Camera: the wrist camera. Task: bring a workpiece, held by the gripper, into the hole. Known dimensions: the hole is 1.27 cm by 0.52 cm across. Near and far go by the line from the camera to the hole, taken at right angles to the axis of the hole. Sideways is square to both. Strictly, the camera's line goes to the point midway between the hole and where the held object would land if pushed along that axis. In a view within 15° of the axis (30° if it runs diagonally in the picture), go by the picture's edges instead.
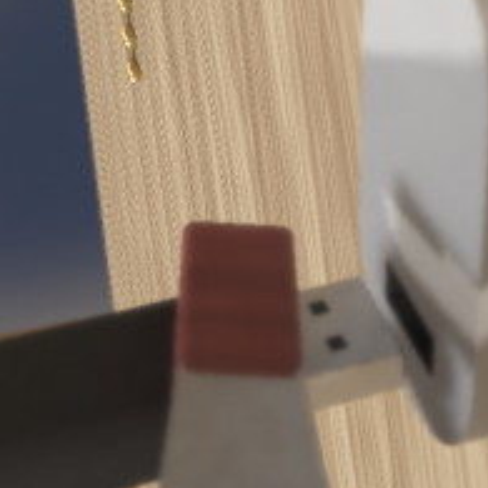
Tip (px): (382, 329)
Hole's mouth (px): (409, 317)
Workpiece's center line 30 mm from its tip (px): (88, 404)
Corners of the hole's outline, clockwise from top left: (387, 258), (434, 338), (432, 379), (385, 297)
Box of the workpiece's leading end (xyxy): [360, 274, 405, 388]
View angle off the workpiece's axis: 75°
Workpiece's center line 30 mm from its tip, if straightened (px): (86, 391)
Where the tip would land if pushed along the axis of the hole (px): (417, 322)

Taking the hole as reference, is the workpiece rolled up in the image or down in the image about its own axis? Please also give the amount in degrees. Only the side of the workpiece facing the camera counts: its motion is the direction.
0°

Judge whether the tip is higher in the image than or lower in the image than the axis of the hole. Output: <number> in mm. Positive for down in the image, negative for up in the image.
0.6

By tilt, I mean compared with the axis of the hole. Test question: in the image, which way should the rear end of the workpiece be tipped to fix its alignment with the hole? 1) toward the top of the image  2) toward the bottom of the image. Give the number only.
1

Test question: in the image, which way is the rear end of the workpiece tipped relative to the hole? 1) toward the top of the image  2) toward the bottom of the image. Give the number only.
2

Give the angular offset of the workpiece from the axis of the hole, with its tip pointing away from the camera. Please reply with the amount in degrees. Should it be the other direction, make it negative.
-2

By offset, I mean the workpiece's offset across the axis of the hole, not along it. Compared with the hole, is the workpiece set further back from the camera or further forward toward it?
Further forward

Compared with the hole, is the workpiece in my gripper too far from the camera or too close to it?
It's too close to the camera.
